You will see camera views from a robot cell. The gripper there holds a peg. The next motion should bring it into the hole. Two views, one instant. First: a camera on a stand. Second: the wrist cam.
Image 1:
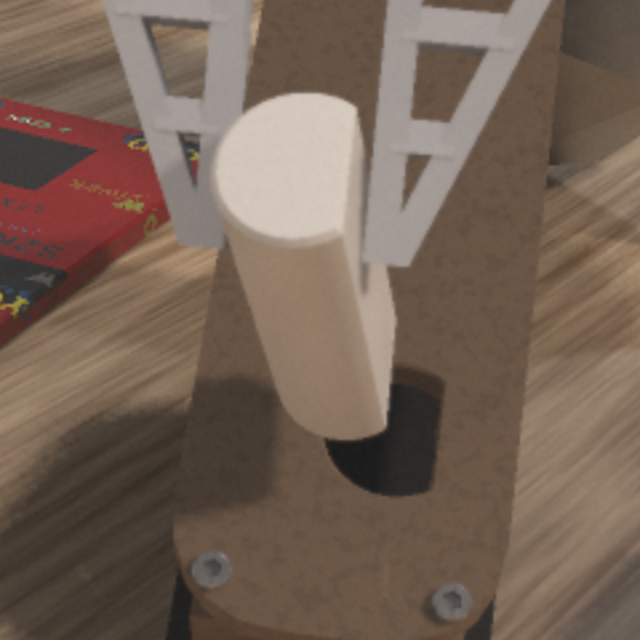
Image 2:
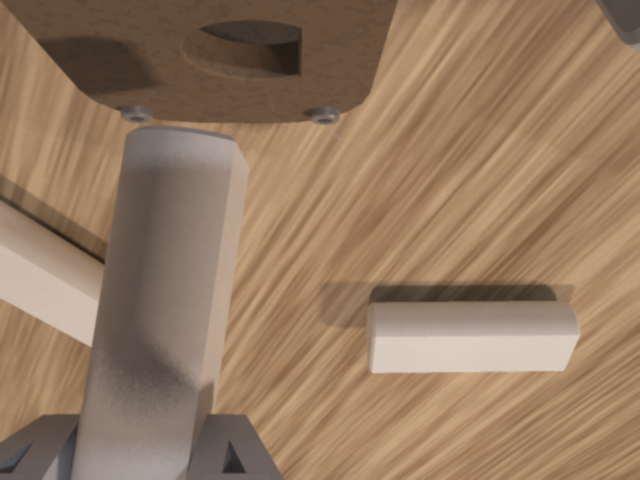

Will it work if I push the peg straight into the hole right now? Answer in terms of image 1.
Not yet. Tilt the peg's rear end 8° to the right and 2° further from the camera, pivoting on its tip. Shift the peg 5.6 mm to the right and 1.0 mm nearer to the camera. Then guide it straight in.
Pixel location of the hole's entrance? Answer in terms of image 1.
(395, 429)
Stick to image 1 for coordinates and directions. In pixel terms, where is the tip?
(349, 374)
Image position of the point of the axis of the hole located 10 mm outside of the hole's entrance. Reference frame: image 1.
(400, 390)
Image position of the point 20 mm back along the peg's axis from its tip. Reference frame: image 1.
(328, 288)
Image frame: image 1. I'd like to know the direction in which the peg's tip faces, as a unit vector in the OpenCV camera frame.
[0.13, 0.41, 0.90]
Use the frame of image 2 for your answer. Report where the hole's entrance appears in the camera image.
(256, 54)
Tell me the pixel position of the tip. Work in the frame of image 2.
(202, 145)
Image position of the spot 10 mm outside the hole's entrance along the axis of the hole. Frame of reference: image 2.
(255, 142)
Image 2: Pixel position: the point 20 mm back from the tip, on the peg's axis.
(174, 331)
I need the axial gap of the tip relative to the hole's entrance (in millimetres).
10.6
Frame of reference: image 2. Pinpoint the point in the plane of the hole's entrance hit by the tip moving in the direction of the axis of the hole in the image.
(204, 50)
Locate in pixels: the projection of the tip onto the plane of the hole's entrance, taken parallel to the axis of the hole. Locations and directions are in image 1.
(346, 416)
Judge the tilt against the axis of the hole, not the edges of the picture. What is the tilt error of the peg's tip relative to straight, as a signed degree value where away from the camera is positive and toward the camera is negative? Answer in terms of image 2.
-3°
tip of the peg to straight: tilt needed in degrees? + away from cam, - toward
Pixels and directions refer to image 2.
+3°
